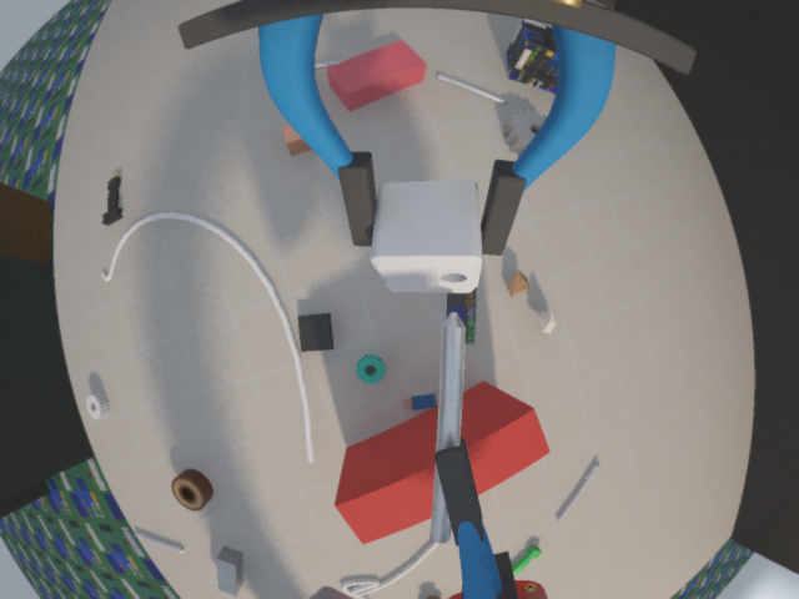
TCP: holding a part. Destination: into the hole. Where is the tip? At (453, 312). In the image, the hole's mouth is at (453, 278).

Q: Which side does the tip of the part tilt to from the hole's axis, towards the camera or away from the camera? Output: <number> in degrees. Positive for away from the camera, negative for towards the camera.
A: -11.2
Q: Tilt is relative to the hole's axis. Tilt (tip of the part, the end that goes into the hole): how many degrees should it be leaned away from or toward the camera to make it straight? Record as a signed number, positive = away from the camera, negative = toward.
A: 11.2°
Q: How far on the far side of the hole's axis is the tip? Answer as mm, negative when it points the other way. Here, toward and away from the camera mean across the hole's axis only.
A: 7
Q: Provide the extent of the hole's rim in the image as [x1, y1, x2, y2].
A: [440, 273, 467, 282]
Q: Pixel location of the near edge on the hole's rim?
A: (453, 273)
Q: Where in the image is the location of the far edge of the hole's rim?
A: (453, 282)
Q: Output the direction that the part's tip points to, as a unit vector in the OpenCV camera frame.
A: [0.03, -1.00, 0.09]
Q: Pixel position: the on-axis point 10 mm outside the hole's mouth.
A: (453, 313)
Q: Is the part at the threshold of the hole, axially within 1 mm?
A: No
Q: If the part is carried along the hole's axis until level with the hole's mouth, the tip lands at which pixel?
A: (454, 286)
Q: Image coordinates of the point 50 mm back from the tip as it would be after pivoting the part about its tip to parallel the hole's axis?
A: (445, 486)
